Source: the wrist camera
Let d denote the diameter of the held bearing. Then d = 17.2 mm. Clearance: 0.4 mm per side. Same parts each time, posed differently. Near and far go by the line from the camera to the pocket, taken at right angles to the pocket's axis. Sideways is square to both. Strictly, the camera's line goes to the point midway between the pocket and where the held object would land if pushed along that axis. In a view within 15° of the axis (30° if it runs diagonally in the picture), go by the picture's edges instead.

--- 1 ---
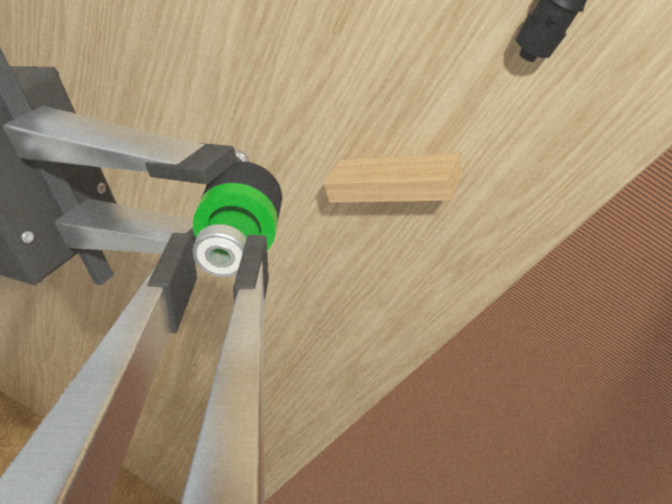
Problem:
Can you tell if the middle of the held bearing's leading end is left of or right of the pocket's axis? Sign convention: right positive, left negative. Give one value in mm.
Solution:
-1.7
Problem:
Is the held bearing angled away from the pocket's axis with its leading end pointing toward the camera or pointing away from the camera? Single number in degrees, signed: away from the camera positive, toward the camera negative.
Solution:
-2
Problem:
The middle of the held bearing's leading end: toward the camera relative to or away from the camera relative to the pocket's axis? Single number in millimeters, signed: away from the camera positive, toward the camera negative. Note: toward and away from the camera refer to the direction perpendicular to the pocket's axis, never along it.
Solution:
1.0
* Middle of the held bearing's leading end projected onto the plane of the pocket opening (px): [228, 229]

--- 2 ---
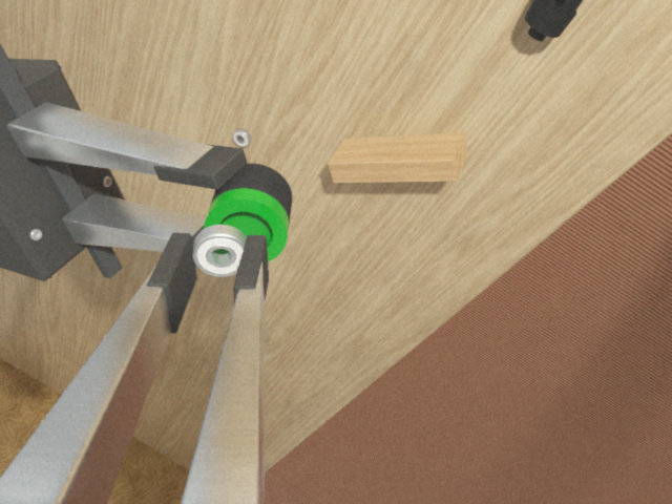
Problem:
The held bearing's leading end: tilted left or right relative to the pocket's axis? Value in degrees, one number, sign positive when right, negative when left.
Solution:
-7
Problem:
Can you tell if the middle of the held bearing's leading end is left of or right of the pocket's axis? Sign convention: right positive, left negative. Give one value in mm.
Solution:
-6.5
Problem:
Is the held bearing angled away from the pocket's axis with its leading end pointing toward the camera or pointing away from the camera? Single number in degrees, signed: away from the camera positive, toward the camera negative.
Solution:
3
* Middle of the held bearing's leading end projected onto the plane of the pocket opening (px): [226, 230]

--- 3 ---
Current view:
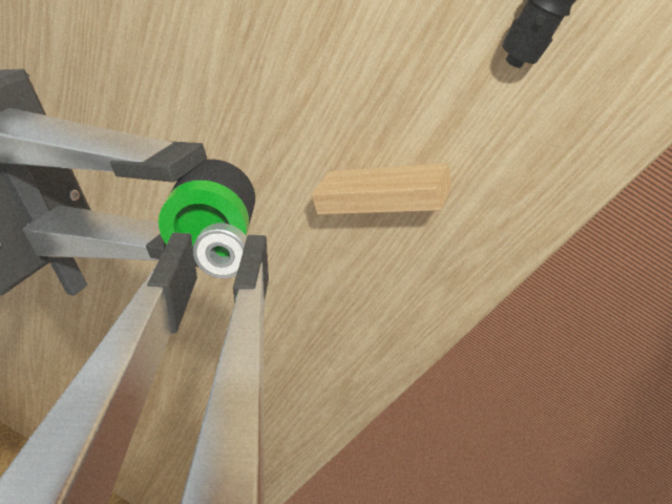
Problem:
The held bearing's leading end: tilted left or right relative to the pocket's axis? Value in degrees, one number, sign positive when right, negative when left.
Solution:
4
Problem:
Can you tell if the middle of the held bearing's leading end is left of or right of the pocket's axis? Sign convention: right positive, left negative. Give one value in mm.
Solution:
8.2
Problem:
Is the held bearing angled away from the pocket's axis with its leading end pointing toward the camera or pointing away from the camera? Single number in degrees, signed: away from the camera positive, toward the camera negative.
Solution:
5
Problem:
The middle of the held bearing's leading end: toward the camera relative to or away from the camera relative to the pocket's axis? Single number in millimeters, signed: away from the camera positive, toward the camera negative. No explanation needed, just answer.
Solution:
3.3
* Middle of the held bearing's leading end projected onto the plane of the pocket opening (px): [224, 245]

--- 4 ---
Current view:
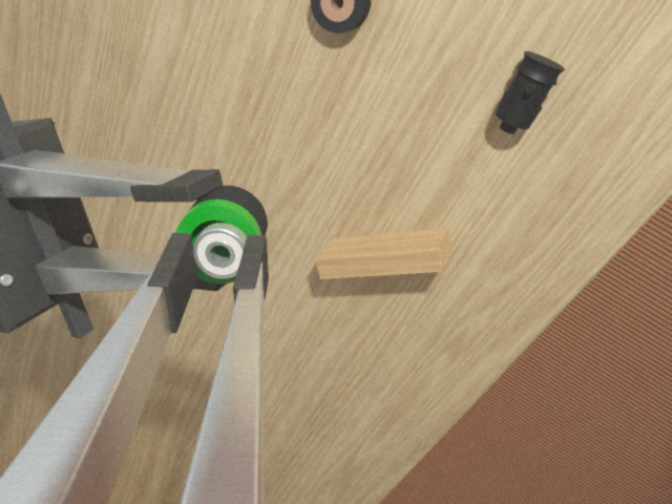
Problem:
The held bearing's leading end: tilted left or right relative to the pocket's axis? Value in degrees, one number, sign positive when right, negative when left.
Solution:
2
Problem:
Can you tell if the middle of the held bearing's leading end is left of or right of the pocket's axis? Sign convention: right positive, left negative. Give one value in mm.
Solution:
2.2
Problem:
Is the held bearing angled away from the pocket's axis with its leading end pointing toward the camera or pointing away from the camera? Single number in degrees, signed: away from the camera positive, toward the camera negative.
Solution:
-2
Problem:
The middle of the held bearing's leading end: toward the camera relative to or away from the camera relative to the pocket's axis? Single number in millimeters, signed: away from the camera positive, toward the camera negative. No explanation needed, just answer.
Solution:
-1.8
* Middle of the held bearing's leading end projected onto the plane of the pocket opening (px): [225, 244]

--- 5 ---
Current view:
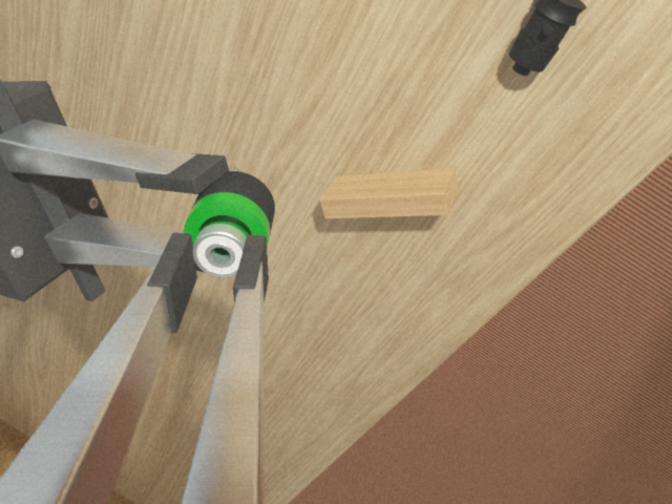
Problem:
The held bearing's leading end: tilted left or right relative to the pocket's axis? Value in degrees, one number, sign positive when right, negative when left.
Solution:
0
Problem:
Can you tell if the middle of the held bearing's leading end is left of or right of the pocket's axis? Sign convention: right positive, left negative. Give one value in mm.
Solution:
0.0
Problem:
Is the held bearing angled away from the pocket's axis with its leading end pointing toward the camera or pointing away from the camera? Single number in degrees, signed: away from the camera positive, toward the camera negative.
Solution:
0
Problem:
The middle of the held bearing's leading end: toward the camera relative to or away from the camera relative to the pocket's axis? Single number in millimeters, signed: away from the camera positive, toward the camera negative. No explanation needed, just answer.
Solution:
0.0
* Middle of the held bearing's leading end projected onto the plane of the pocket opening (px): [225, 239]
